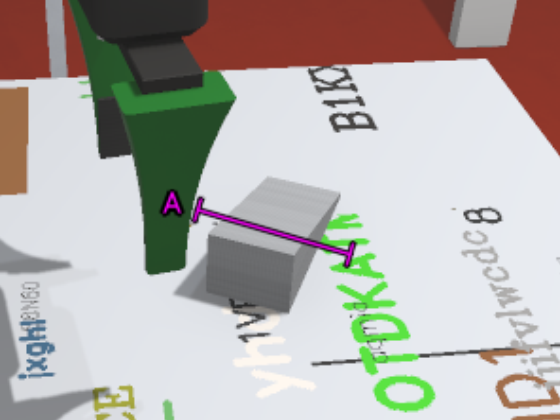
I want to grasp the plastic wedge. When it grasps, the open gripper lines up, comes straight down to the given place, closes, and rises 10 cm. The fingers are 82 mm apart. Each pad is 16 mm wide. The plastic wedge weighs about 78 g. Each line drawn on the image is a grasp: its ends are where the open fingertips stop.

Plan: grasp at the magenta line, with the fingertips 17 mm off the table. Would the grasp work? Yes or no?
Yes
